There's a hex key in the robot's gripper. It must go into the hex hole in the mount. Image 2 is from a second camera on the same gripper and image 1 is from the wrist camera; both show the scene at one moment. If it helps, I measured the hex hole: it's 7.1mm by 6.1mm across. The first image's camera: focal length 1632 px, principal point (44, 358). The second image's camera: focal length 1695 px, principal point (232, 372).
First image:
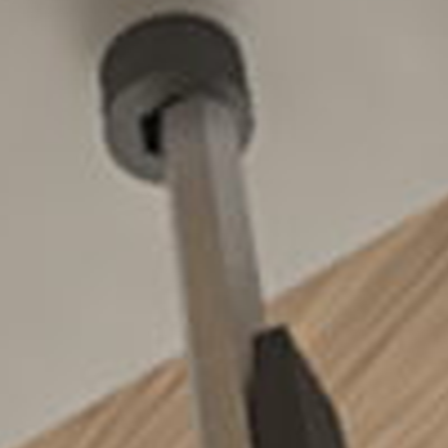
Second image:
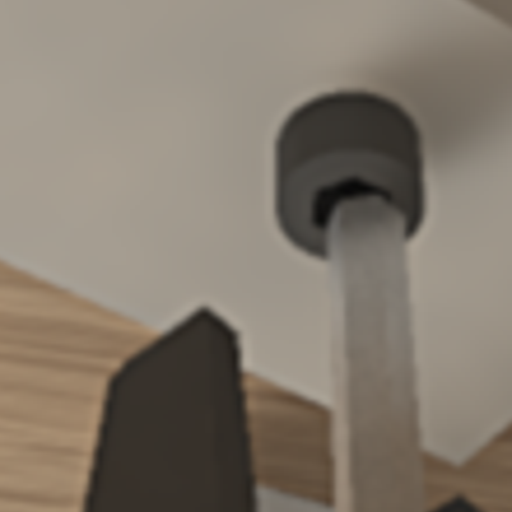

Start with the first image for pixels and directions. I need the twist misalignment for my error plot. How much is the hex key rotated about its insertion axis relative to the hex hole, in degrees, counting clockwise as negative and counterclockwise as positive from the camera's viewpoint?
-13°
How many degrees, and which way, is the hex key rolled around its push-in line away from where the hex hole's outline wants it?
13° clockwise.
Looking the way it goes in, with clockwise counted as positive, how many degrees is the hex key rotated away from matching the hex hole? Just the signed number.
+13
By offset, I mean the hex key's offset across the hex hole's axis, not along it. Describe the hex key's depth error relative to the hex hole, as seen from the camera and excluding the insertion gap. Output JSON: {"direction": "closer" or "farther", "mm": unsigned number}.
{"direction": "closer", "mm": 0.7}
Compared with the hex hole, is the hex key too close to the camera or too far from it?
Too close
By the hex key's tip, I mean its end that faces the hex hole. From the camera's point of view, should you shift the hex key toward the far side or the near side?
The far side
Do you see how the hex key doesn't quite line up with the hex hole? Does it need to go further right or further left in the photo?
It needs to go further left.
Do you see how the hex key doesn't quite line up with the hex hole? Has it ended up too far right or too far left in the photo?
It's ended up too far right.
